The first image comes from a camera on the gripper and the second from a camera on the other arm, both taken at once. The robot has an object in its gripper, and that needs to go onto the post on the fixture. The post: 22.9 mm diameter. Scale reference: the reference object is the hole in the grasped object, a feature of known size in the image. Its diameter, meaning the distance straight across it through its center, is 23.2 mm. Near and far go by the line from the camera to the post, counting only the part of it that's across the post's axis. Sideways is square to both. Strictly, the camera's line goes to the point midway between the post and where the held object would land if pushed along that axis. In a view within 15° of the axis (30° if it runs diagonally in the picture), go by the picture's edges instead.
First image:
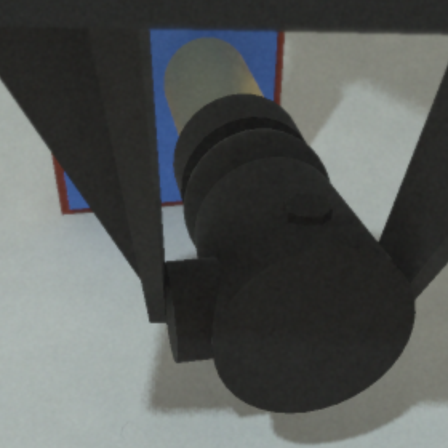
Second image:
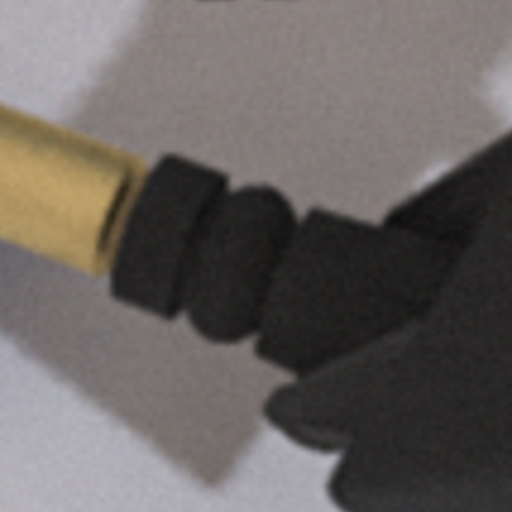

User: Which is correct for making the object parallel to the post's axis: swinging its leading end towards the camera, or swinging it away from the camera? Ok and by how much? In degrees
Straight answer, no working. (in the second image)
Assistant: 0°

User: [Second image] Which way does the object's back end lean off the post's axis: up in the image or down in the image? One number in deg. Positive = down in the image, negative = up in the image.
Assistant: 0

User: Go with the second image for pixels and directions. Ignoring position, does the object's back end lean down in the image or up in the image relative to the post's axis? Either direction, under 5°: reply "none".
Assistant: none

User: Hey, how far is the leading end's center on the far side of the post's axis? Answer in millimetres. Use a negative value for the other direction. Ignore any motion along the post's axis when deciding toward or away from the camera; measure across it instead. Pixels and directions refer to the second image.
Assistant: -7.7

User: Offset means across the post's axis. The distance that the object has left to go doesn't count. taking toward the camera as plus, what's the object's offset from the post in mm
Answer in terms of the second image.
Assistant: +7.7 mm
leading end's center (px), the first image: (238, 160)
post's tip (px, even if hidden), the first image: (248, 180)
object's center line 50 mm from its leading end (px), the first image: (301, 304)
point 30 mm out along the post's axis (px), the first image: (282, 256)
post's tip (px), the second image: (128, 220)
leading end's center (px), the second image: (142, 225)
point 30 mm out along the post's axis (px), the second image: (284, 281)
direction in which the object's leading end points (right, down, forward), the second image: [-0.92, -0.36, 0.17]
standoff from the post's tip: 4.4 mm
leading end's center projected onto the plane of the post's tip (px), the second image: (119, 216)
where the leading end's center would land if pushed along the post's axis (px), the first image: (233, 150)
